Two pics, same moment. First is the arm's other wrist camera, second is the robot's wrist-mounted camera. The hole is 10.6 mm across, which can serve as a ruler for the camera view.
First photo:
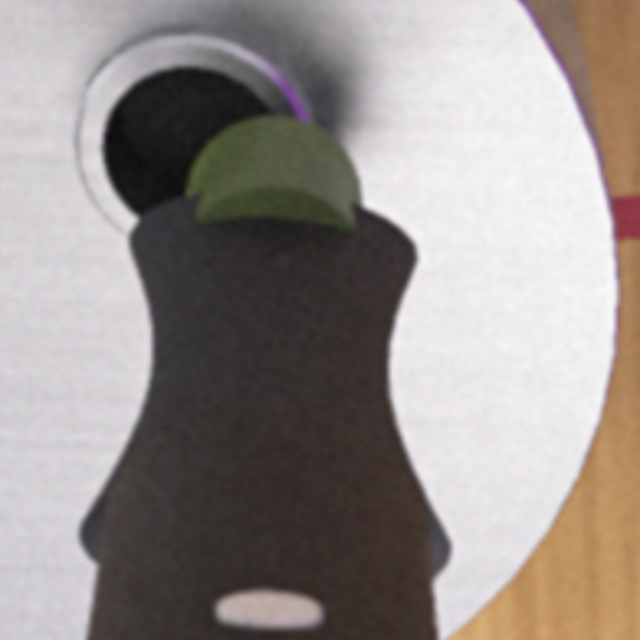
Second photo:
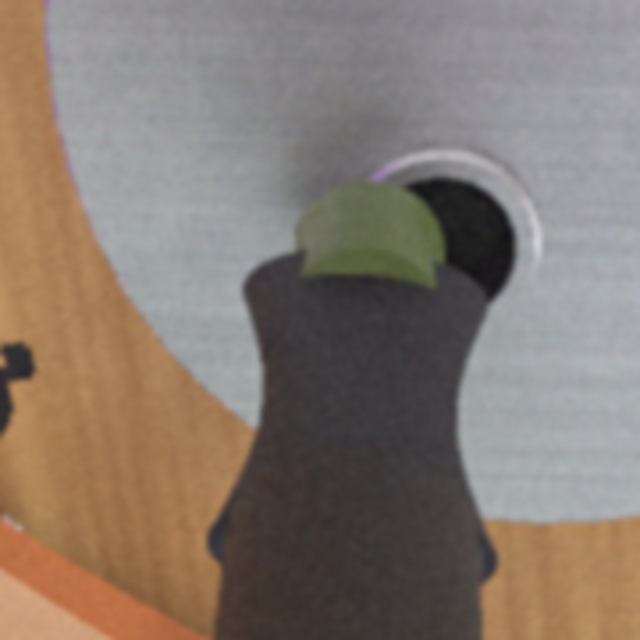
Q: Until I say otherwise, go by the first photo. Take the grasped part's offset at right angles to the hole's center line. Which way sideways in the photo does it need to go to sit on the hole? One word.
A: left

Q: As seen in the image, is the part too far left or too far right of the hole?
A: Too far right

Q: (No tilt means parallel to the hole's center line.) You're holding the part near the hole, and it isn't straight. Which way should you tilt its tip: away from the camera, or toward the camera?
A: toward

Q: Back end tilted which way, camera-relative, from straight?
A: Toward the camera.

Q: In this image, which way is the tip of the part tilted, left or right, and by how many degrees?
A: Left, 2 degrees
